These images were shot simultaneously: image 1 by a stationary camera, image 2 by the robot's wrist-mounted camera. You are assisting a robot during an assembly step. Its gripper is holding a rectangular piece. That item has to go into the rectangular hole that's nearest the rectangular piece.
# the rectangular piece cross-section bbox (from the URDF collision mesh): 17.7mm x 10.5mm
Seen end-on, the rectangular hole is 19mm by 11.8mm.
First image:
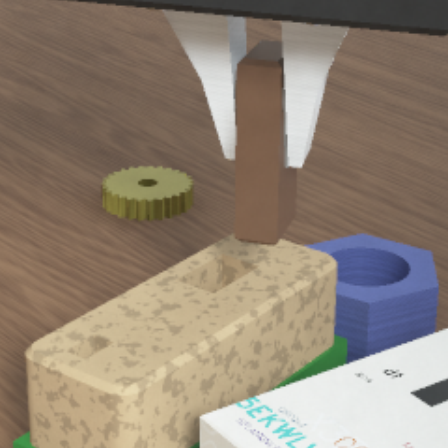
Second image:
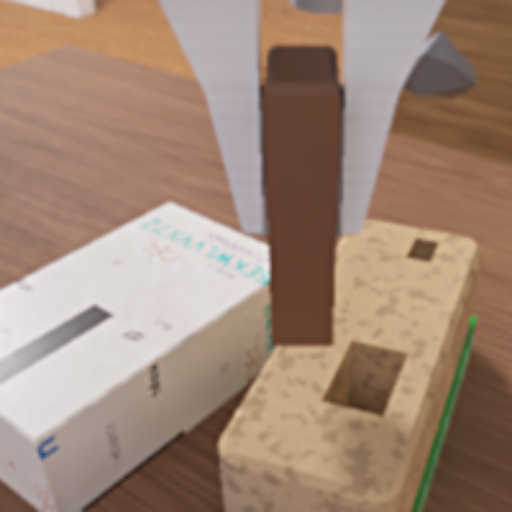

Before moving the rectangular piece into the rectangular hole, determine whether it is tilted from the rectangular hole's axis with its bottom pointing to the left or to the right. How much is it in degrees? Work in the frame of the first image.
0 degrees

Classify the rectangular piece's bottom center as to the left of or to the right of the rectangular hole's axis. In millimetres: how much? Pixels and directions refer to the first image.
11.6 mm right

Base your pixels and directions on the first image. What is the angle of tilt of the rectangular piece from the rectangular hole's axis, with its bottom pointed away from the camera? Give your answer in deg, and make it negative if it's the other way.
0

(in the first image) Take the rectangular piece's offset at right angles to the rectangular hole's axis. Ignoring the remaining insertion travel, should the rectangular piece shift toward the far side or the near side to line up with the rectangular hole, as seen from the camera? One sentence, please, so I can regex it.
It should shift toward the far side.

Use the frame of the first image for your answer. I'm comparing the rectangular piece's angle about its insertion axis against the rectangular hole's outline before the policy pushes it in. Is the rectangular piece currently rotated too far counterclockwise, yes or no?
Yes.

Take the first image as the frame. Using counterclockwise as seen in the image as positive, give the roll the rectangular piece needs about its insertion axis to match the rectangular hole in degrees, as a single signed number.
-20

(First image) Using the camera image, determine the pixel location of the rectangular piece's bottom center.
(265, 231)

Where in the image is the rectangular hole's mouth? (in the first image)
(218, 273)

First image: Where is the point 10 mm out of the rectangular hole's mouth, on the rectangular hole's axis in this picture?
(218, 236)

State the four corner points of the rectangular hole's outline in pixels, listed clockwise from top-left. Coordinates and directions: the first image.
(175, 280), (222, 254), (259, 266), (213, 293)

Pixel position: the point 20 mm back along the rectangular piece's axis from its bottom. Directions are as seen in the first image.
(267, 154)

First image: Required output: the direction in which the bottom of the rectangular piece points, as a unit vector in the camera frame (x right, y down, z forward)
[-0.02, 0.92, 0.40]

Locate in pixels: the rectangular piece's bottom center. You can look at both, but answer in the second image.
(302, 319)

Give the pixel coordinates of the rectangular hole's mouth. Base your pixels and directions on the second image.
(366, 376)

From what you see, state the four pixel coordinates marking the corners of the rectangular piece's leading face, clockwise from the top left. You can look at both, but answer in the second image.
(280, 294), (324, 294), (326, 346), (278, 346)

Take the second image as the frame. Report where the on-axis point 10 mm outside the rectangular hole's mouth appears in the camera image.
(369, 334)

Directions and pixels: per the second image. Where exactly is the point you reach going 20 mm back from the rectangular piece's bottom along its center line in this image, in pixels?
(302, 222)

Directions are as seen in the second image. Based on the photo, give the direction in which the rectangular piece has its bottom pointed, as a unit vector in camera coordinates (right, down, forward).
[0.00, 0.77, 0.63]

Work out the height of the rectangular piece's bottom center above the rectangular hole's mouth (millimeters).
13.4

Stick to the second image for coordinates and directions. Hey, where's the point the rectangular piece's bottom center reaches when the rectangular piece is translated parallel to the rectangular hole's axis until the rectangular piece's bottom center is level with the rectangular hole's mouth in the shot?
(302, 375)

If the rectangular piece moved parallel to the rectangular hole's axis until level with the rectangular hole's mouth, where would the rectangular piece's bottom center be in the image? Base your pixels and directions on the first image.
(264, 280)
